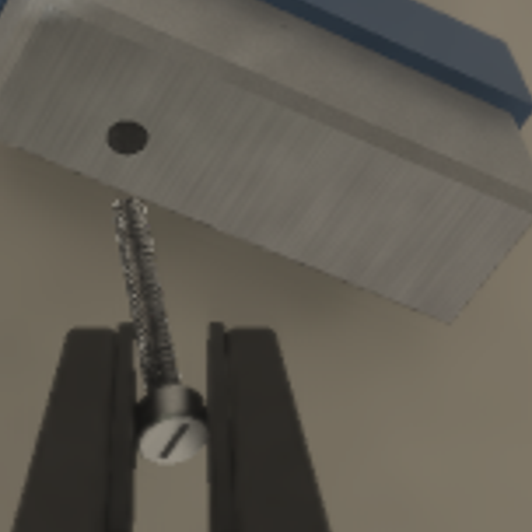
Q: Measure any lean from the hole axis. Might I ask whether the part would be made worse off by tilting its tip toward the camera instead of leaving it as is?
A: Yes
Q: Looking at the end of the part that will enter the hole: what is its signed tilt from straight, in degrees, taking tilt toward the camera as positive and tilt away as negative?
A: 4°
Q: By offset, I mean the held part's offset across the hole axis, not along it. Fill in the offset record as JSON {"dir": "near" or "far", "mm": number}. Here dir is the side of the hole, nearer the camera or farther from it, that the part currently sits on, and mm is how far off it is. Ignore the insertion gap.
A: {"dir": "near", "mm": 2.8}
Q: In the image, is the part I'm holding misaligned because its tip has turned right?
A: No
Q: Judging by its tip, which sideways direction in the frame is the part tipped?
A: Left
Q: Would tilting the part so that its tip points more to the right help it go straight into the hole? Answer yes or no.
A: yes
